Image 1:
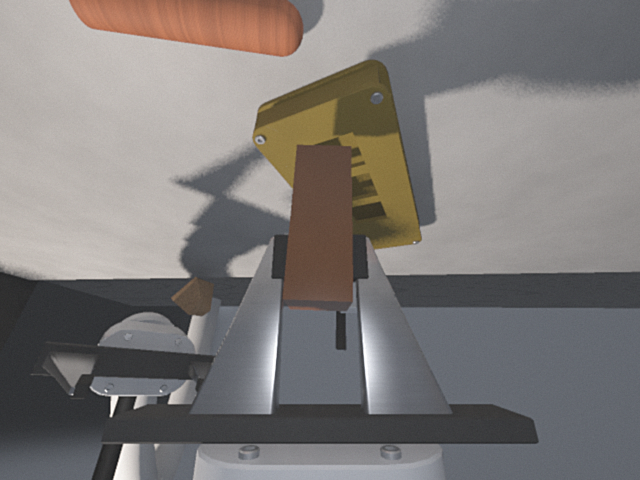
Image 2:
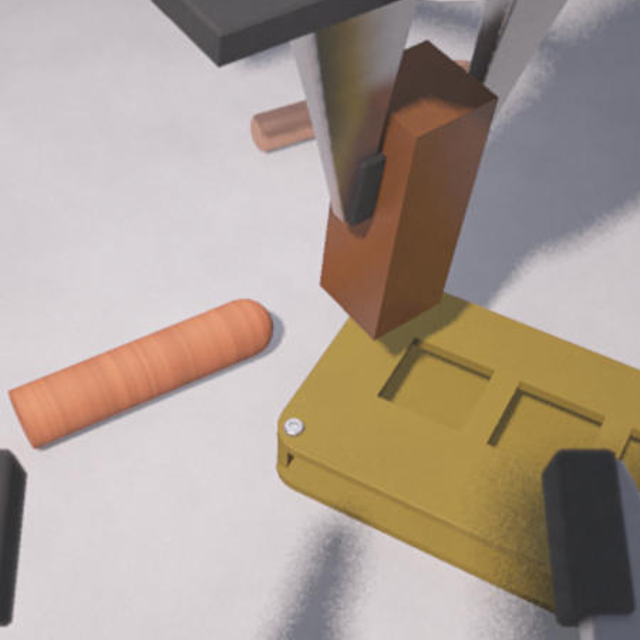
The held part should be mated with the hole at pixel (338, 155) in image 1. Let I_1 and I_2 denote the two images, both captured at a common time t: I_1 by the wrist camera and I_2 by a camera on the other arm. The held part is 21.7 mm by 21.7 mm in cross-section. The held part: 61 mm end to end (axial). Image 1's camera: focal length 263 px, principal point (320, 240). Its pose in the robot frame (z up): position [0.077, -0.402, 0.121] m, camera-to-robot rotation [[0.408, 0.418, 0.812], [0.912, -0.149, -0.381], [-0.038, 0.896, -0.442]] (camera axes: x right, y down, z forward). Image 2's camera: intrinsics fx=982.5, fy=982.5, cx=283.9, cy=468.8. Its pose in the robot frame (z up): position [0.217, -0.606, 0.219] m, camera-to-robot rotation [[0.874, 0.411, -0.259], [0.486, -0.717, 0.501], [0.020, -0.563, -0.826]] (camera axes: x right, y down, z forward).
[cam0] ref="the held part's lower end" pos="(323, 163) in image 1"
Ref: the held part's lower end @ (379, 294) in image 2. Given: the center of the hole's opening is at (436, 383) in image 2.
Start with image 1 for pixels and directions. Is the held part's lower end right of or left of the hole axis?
left

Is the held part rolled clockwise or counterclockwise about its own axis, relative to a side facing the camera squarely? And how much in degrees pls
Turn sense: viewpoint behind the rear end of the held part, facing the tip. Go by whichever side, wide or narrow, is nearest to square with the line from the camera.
counterclockwise, 1 degree

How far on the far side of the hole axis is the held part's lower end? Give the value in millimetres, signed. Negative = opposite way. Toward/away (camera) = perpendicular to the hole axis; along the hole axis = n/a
-18.4

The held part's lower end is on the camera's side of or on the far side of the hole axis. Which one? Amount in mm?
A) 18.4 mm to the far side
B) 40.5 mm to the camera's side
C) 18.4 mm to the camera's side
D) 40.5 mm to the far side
C

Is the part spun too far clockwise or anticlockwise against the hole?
clockwise

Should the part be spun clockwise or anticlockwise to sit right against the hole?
anticlockwise

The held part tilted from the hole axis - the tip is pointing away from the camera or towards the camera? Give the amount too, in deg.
towards, 3 degrees
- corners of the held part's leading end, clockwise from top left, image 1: (296, 144), (351, 146), (346, 179), (300, 177)
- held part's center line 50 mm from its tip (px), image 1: (319, 275)
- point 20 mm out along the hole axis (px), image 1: (337, 185)
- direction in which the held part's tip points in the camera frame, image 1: [0.04, -0.92, 0.39]
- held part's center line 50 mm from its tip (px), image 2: (412, 131)
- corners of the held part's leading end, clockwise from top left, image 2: (319, 285), (385, 250), (440, 303), (373, 341)
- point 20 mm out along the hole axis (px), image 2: (448, 331)
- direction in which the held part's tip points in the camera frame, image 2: [-0.06, 0.52, 0.85]
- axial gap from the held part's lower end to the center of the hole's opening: 22.3 mm
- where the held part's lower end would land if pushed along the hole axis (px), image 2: (371, 352)
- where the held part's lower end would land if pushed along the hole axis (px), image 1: (325, 127)

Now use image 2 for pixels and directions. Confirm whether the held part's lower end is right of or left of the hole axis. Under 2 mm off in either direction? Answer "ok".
left

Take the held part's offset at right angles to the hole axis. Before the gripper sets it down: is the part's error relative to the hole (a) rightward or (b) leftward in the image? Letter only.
b
